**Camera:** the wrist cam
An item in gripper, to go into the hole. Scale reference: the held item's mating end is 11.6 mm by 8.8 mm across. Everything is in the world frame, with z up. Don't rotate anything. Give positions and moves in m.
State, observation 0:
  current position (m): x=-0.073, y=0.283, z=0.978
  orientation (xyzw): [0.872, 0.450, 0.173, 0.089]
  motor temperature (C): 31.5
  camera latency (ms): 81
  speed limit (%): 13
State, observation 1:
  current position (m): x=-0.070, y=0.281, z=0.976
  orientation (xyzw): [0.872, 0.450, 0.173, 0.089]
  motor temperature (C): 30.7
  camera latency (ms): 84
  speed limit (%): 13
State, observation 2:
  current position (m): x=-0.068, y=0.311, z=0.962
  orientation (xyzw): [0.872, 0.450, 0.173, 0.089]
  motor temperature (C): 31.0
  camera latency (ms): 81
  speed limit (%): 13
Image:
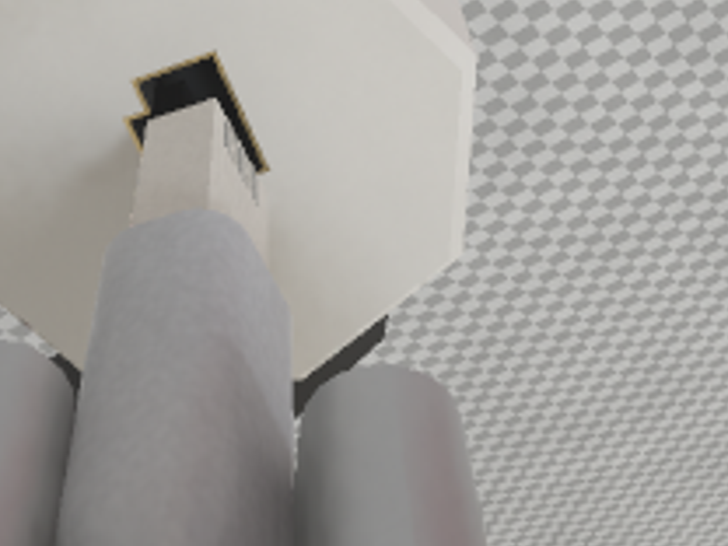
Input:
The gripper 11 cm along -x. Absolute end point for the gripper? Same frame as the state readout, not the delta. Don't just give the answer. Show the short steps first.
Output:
Now at x=-0.068, y=0.311, z=0.962
Move by x=-0.110, y=0.000, z=0.000
x: -0.068 - 0.110 = -0.178
y: 0.311 + 0.000 = 0.311
z: 0.962 + 0.000 = 0.962
Answer: x=-0.178, y=0.311, z=0.962
